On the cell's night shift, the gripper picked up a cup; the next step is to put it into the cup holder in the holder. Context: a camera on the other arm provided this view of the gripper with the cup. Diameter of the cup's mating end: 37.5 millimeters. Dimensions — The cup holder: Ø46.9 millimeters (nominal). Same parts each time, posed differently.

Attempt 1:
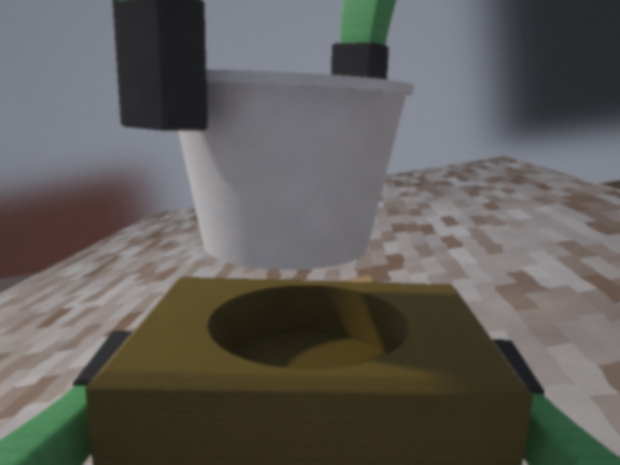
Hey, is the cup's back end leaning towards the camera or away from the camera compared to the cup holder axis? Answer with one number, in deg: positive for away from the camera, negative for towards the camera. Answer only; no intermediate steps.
0

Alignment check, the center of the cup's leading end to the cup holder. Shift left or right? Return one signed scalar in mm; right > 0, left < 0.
+5.7
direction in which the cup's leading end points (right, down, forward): [-0.05, 0.97, 0.26]

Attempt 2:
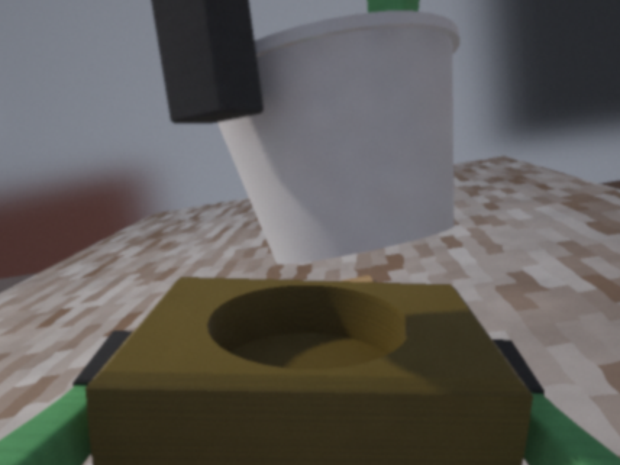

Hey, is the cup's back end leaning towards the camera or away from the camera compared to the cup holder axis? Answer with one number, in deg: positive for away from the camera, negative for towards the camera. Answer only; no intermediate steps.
+11

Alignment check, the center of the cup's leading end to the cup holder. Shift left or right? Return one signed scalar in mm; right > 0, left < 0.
-11.5
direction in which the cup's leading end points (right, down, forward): [0.21, 0.98, 0.07]

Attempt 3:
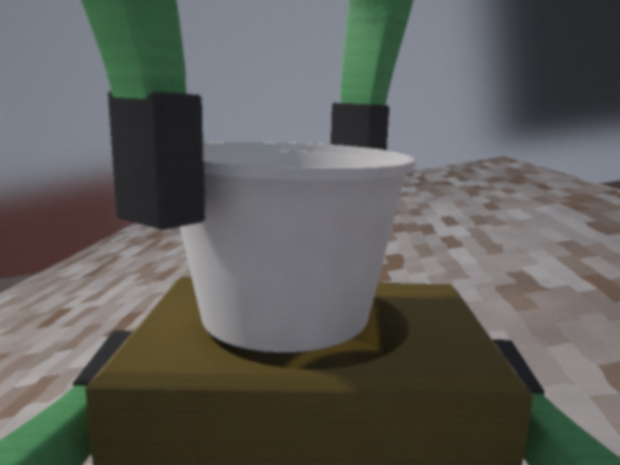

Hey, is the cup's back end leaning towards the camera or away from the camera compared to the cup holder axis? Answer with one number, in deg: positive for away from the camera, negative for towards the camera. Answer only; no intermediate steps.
0

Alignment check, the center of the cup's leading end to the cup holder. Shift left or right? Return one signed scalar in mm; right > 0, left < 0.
+5.4
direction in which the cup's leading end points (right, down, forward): [-0.05, 0.97, 0.26]

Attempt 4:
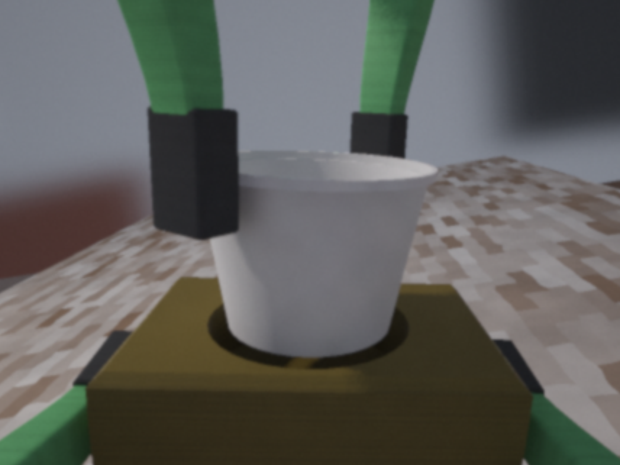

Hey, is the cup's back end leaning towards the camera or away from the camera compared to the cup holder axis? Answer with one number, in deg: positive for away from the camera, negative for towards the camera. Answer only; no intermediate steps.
0

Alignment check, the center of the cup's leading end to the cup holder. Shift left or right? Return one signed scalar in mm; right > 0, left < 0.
0.0
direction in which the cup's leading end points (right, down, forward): [-0.05, 0.97, 0.26]

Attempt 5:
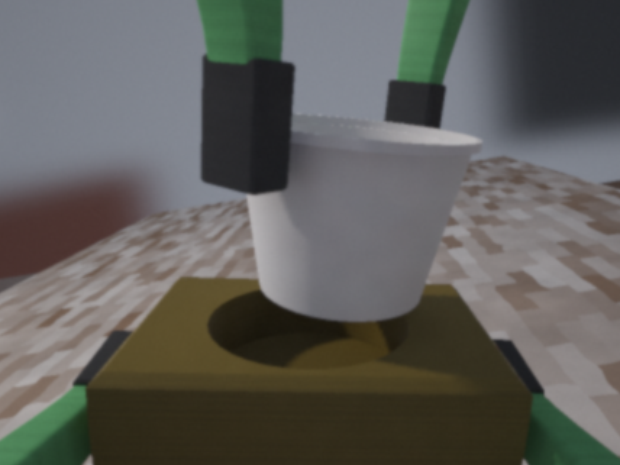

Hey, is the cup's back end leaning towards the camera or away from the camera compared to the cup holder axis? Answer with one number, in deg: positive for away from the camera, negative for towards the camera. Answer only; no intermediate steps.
-2

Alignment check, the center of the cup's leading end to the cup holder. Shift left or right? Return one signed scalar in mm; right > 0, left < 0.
-6.9
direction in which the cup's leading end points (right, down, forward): [-0.10, 0.95, 0.29]

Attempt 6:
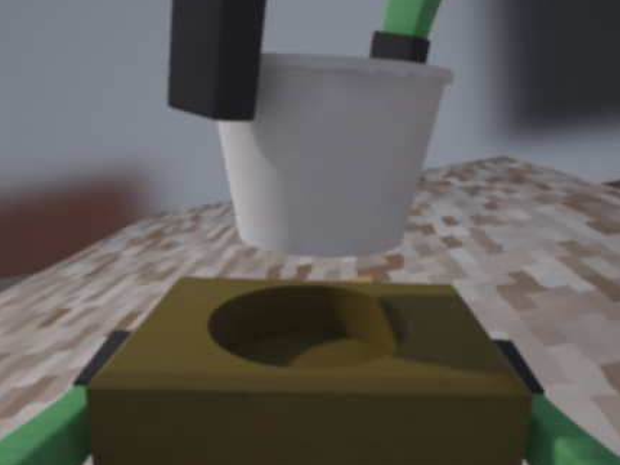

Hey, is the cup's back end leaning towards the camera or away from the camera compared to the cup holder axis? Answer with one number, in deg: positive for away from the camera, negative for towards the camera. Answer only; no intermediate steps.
0

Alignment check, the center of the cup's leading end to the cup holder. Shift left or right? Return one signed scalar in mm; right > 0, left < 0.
-2.2
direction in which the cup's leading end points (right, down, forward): [-0.05, 0.97, 0.25]

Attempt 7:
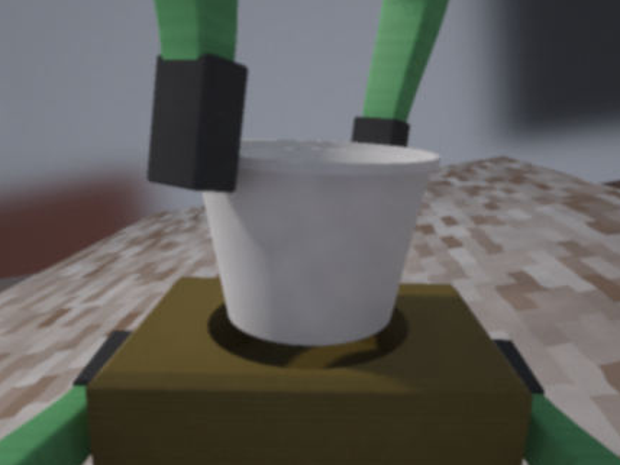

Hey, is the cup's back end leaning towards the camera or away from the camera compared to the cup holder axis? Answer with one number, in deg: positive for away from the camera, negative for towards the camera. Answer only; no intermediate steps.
0

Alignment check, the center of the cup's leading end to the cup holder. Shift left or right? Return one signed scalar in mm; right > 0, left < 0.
-0.1
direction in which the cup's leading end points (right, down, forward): [-0.05, 0.97, 0.25]

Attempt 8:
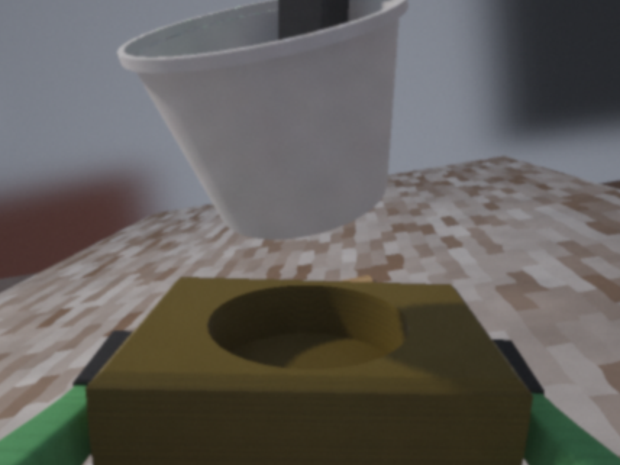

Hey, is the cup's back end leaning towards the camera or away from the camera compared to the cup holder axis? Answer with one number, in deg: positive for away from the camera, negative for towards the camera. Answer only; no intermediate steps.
-17

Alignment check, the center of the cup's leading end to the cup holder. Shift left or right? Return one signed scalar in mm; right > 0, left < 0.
+2.1
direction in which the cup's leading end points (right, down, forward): [0.16, 0.83, 0.53]
